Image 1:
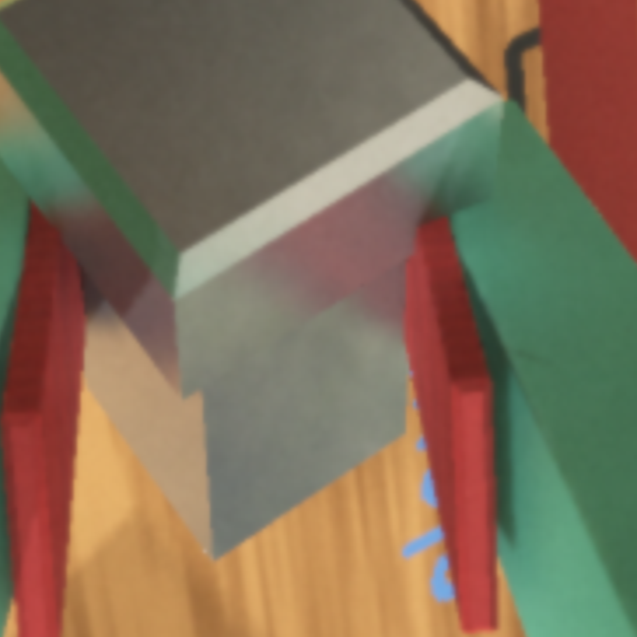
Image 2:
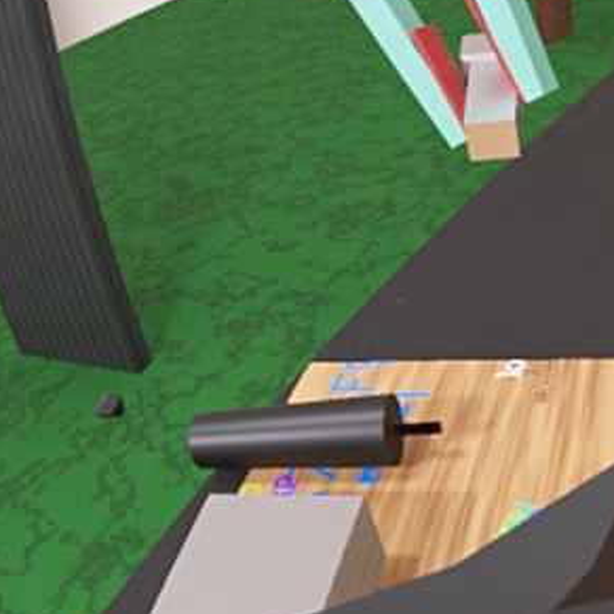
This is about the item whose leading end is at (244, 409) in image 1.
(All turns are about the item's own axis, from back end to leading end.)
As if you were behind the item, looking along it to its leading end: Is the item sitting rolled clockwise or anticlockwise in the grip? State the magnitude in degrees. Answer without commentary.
Anticlockwise, 31°
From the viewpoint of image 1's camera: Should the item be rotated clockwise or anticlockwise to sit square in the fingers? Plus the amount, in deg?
Clockwise, 31°
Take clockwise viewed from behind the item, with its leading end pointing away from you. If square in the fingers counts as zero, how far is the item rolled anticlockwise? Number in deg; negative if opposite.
31
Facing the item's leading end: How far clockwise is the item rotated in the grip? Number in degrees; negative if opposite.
31
